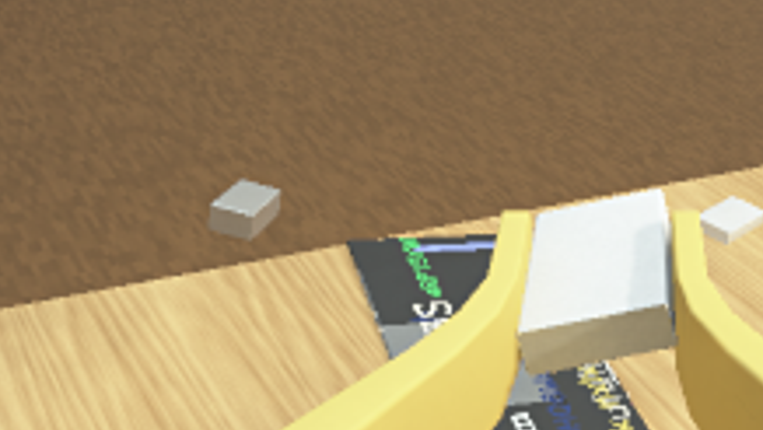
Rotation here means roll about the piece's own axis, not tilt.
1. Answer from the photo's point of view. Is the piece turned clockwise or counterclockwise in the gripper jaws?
counterclockwise
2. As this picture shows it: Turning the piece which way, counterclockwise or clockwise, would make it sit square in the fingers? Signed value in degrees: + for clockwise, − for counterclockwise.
+13
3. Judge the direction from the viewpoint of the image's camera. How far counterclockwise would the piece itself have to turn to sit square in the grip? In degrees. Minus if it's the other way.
-13
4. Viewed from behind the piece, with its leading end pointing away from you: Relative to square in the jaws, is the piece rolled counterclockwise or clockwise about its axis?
counterclockwise
